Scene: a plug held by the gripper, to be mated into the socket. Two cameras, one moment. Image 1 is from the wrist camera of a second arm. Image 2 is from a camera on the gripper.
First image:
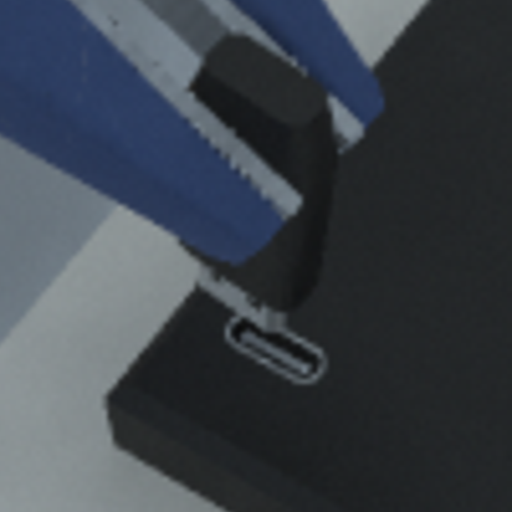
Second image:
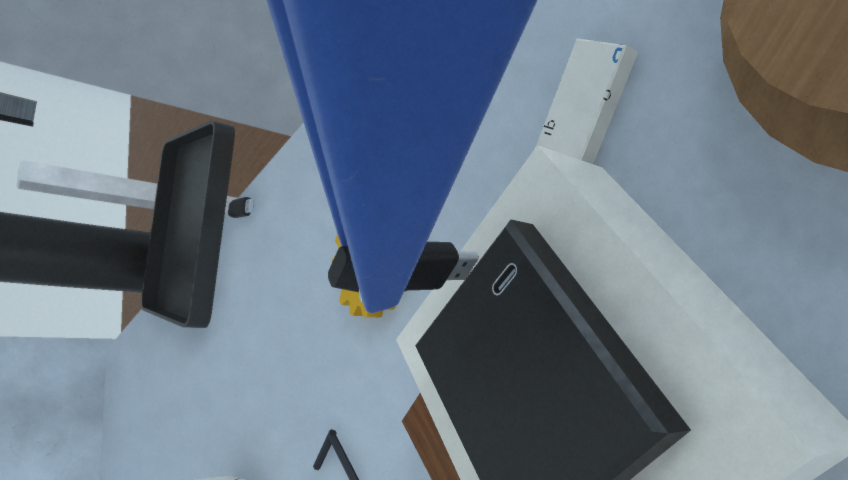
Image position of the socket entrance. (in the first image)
[275, 347]
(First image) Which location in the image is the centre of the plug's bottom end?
[242, 299]
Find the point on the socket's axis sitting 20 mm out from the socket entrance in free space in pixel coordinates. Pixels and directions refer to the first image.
[259, 217]
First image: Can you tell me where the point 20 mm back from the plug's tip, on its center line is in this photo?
[256, 174]
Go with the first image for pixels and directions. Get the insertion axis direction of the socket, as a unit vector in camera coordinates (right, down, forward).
[-0.01, 0.57, 0.82]
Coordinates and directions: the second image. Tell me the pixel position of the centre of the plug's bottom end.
[470, 265]
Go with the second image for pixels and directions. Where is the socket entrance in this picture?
[504, 279]
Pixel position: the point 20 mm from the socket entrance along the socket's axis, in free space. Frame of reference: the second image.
[440, 271]
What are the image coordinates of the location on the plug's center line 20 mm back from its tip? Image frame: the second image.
[394, 266]
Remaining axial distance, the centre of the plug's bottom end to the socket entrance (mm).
10 mm
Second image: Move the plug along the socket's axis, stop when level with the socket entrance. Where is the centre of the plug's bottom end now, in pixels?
[501, 270]
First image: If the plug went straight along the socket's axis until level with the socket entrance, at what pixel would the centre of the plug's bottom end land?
[251, 363]
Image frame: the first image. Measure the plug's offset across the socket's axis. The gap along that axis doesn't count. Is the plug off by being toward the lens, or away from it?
Toward the lens, 1 mm.
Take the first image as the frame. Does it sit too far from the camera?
No.
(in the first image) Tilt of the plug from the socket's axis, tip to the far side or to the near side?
far side
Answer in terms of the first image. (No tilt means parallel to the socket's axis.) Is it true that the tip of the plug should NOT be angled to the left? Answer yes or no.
yes
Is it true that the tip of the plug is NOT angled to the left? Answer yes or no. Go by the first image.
no
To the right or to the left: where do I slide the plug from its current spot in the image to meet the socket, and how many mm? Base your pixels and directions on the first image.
To the right, 2 mm
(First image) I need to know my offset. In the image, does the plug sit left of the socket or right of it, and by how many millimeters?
Left of it, 2 mm
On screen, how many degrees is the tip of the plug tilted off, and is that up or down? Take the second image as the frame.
7°, up
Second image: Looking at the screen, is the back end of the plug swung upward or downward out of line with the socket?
downward
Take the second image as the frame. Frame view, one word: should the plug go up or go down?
down
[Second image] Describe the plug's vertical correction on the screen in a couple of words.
Move it down
